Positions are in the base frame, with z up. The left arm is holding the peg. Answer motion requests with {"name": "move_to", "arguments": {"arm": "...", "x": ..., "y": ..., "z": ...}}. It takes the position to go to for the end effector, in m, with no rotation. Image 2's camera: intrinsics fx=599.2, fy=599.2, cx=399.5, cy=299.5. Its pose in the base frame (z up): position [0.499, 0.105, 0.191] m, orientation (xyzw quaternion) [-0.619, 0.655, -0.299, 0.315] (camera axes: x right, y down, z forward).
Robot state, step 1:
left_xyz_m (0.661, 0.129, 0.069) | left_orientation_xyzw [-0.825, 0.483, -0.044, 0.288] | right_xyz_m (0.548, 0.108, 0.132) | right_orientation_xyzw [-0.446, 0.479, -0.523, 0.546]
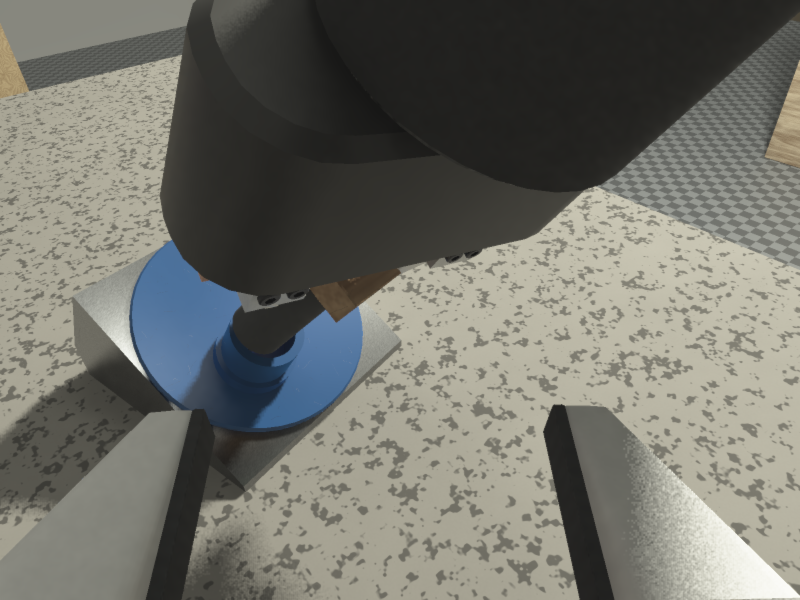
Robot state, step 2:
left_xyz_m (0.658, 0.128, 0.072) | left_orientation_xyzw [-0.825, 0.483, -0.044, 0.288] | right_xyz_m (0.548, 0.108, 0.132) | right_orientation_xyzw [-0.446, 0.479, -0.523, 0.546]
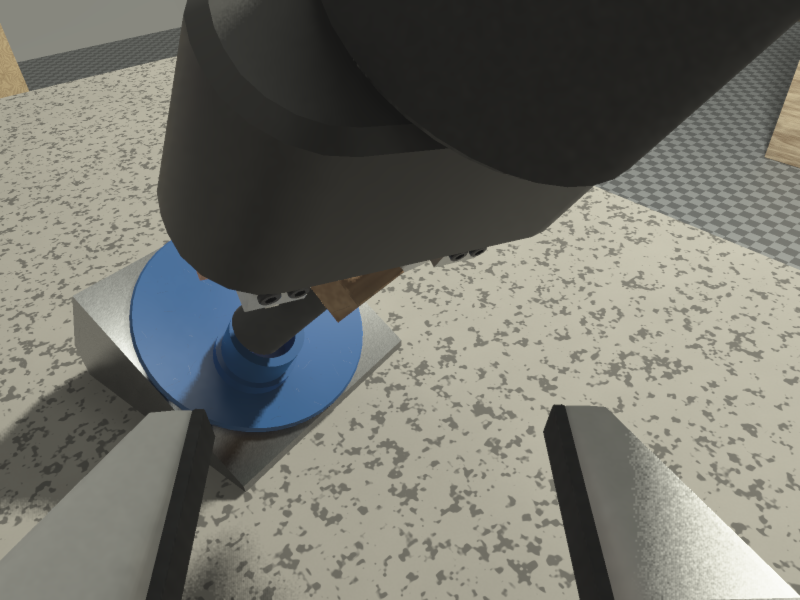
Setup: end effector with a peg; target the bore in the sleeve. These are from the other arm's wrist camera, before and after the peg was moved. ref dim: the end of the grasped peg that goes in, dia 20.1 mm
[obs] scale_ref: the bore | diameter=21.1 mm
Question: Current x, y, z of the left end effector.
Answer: (0.658, 0.128, 0.072)
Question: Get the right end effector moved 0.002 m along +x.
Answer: {"name": "move_to", "arguments": {"arm": "right", "x": 0.550, "y": 0.108, "z": 0.132}}
